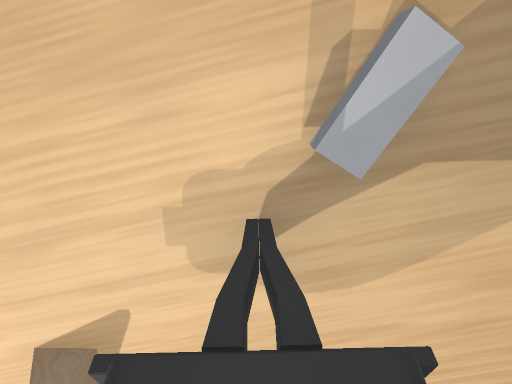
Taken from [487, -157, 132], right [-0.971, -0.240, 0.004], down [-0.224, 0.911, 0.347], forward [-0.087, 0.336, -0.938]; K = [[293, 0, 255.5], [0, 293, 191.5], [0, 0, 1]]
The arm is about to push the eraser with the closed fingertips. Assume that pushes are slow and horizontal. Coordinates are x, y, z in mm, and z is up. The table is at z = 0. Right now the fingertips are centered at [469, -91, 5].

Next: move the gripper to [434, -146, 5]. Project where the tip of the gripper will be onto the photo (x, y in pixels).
[365, 141]

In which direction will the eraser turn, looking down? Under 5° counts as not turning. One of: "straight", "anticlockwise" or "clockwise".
anticlockwise
